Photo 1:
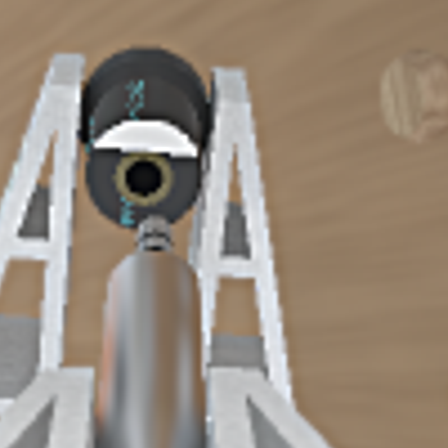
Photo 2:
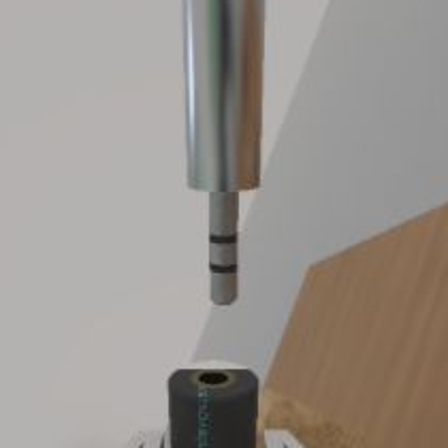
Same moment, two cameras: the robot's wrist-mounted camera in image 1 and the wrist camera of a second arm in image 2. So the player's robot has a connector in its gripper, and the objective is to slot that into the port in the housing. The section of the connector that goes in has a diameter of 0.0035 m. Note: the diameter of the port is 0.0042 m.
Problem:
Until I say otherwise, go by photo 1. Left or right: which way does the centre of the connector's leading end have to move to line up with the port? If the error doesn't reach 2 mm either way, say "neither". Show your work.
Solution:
Tip at (155, 230), port at (143, 178)
Gap along the axis ≈ 11.2 mm
Pushed straight in, it lands at (155, 188)
Its miss has a component of 11.3 px right
Scale that way ≈ 9.31 px/mm
Offset = 11.3 / 9.31 = 1.2 mm
So: neither
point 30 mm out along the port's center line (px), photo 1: (141, 303)
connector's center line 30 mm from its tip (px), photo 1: (152, 378)
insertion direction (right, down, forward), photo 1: [0.01, -0.51, 0.86]
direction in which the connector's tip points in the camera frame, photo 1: [0.02, -0.51, 0.86]
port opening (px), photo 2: (213, 378)
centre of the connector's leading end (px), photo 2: (223, 302)
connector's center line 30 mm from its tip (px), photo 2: (223, 20)
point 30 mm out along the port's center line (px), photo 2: (213, 138)
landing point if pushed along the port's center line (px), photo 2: (223, 381)
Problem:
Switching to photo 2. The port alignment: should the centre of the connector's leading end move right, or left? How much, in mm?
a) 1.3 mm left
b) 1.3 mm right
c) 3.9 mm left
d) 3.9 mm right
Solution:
a
